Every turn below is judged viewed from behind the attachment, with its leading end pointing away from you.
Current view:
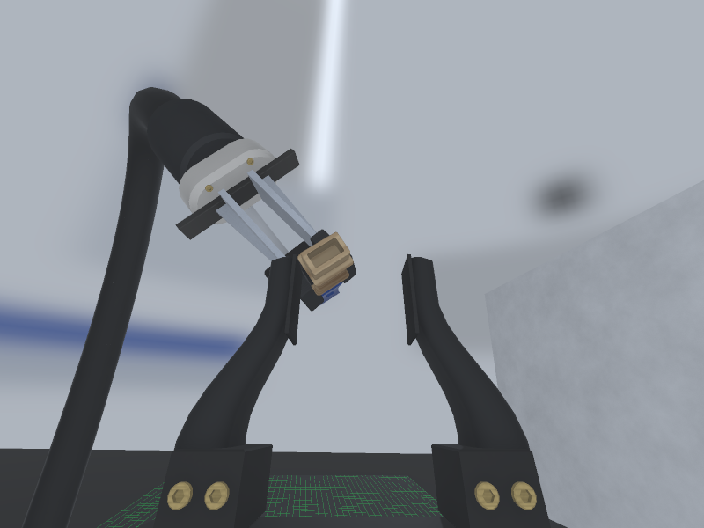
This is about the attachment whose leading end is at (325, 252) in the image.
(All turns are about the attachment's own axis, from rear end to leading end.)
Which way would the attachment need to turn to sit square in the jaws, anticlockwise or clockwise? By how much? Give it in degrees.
Clockwise, 7°
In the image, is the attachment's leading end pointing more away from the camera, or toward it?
Toward
